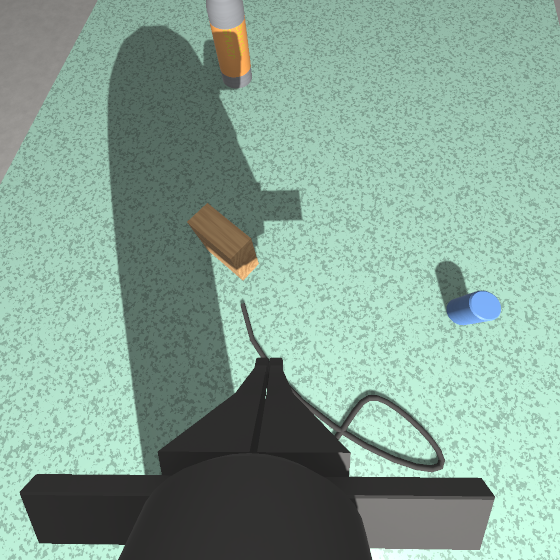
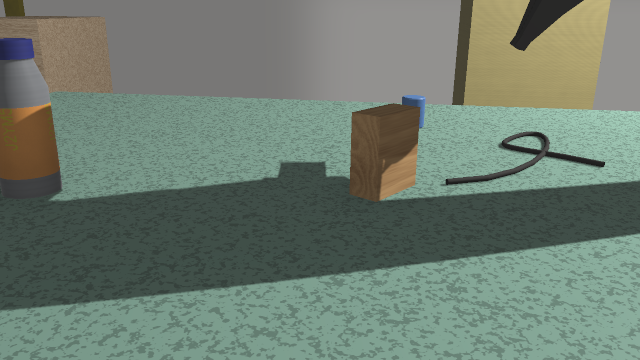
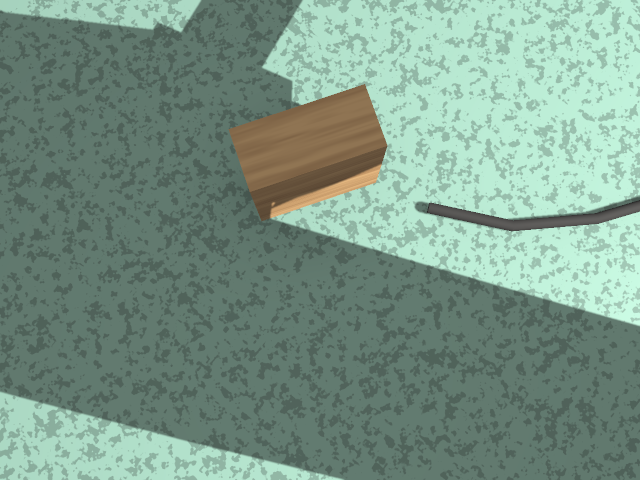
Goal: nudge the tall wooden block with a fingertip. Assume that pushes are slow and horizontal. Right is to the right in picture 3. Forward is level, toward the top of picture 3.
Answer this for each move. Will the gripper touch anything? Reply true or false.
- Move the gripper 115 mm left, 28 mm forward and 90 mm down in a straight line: true
